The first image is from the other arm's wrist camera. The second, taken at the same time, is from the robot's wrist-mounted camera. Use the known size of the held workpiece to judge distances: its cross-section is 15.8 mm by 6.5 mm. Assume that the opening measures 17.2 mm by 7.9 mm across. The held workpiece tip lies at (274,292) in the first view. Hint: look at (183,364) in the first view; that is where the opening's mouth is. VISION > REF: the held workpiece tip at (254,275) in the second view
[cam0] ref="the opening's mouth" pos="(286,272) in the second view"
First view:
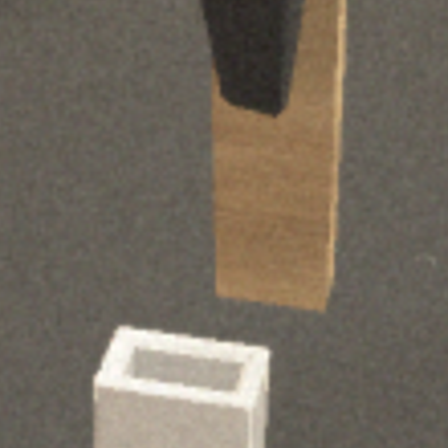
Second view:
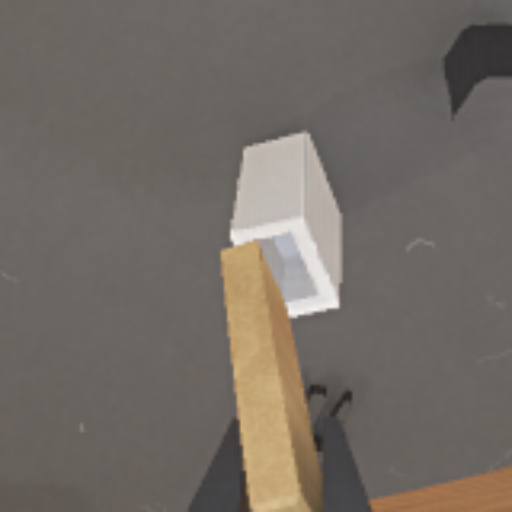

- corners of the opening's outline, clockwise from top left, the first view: (134,341), (244,357), (234,389), (121,372)
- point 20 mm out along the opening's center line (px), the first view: (185,253)
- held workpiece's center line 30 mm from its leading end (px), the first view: (277,128)
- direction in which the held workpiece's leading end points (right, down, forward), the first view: [0.05, 0.72, 0.69]
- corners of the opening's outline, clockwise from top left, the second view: (251,244), (291,235), (319,299), (281,307)
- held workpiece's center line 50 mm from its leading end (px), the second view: (290,501)
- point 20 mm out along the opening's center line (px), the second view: (280,345)
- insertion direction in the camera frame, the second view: [-0.02, -0.47, 0.88]
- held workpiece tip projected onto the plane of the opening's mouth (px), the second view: (260,222)
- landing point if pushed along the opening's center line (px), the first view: (269,375)
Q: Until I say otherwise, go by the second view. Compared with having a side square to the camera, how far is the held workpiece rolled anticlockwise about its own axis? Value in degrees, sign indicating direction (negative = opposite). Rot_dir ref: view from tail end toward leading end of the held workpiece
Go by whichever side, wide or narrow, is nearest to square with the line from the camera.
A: 13
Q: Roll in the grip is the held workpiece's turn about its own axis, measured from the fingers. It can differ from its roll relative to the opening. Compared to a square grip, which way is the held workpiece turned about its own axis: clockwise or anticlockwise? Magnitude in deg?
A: anticlockwise, 16 degrees
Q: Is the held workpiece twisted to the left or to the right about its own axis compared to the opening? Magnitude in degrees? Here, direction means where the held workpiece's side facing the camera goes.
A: 0 degrees
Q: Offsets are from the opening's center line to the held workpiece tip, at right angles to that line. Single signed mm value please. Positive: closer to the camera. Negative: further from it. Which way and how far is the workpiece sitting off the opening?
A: 12
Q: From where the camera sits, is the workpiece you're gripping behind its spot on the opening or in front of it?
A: In front
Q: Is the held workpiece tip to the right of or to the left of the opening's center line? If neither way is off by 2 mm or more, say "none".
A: left
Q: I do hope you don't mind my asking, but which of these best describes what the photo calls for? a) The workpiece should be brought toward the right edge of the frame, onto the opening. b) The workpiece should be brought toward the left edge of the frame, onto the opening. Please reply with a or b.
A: a
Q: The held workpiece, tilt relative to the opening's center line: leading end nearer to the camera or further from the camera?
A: further
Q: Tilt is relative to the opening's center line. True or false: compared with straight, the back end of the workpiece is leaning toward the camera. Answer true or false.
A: true
